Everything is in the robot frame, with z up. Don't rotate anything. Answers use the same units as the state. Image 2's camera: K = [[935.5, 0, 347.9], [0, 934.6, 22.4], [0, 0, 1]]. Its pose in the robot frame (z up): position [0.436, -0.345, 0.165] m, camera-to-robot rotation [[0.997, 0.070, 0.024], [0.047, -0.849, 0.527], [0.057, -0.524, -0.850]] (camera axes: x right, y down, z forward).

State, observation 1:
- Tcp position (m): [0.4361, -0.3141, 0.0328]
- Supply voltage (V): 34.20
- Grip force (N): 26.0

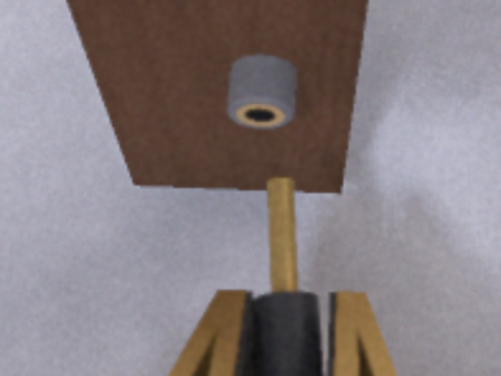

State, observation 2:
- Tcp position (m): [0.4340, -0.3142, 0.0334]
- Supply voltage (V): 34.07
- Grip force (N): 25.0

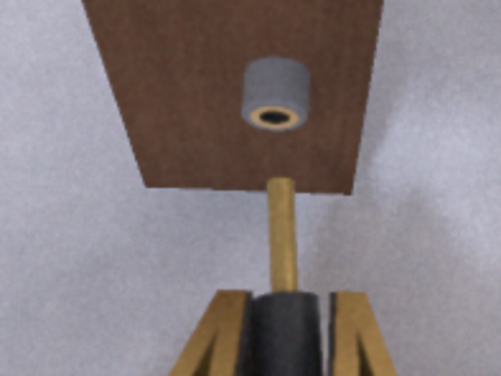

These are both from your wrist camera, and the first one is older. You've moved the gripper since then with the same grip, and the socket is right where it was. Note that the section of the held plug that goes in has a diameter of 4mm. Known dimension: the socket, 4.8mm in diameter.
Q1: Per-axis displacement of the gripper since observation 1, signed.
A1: [-0.0021, -0.0001, 0.0006]

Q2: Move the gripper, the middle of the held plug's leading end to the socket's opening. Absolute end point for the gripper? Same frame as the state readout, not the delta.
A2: [0.4324, -0.3052, 0.0353]
